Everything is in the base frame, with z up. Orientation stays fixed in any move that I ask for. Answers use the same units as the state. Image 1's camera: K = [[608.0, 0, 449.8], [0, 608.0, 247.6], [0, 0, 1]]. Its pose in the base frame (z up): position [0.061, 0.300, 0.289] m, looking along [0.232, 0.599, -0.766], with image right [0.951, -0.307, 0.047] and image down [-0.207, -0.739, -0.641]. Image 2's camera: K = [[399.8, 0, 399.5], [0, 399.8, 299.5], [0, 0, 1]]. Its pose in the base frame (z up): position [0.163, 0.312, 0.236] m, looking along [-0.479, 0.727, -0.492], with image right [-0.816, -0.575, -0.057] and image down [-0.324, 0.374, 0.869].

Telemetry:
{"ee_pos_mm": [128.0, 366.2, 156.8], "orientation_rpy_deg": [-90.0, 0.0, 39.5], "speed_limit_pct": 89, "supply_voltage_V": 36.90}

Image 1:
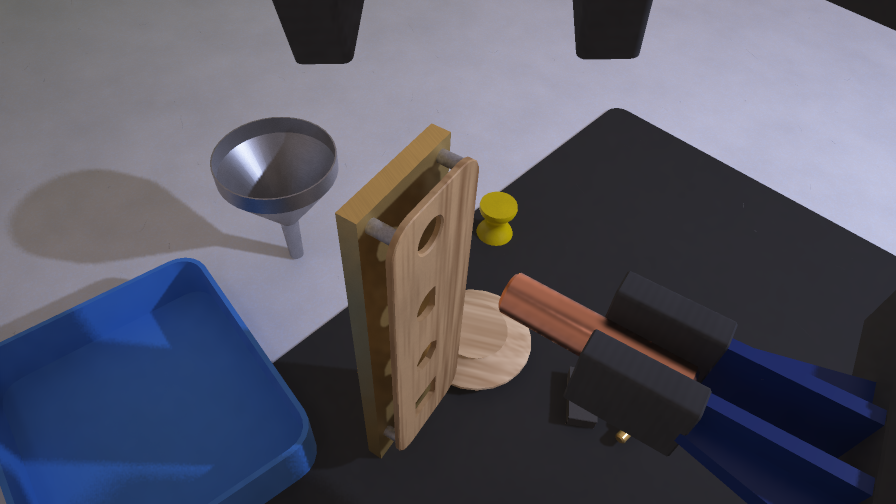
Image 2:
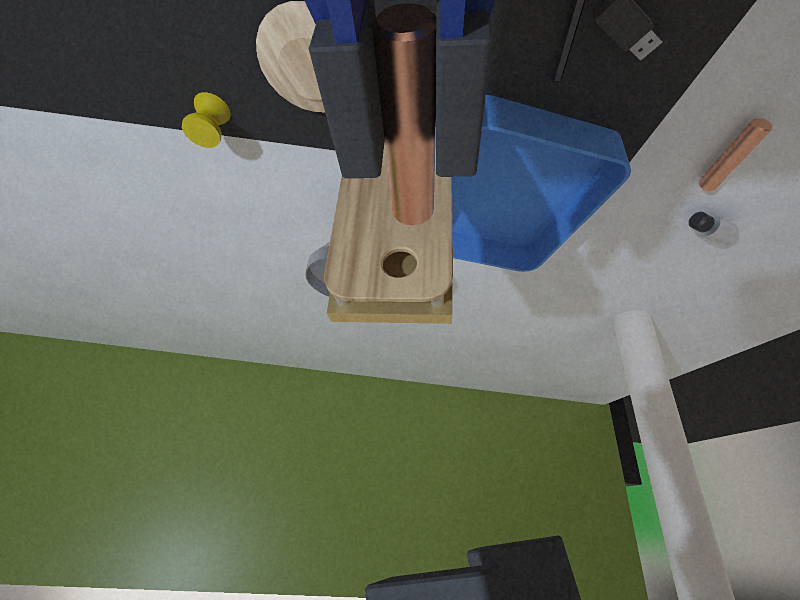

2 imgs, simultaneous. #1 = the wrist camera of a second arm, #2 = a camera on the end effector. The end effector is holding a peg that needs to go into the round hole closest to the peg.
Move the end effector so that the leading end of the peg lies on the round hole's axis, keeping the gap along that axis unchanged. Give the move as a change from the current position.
[5.0, 4.1, -2.6]
